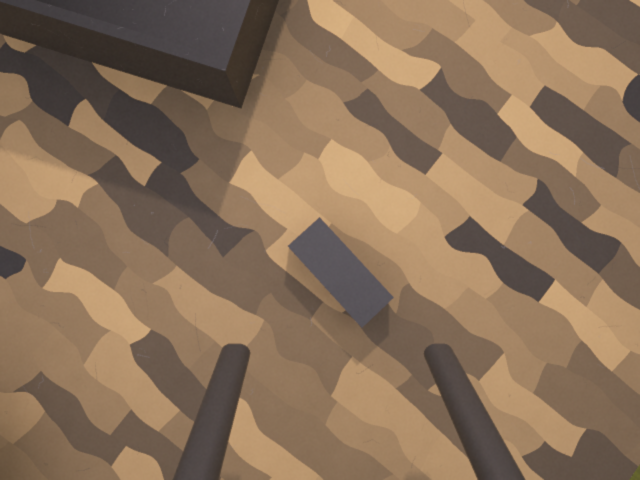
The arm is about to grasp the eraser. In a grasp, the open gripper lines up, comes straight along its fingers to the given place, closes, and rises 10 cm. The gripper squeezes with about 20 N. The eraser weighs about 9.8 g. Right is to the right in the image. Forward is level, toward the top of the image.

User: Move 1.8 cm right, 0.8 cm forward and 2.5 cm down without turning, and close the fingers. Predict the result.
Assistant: A finger catches its edge, and pushes it aside.

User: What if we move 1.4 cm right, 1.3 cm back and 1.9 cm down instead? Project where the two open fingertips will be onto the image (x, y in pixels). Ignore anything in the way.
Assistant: (287, 371) and (441, 371)

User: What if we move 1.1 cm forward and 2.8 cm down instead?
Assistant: (260, 315) and (406, 316)

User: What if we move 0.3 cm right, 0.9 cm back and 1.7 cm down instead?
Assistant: (263, 365) and (419, 365)
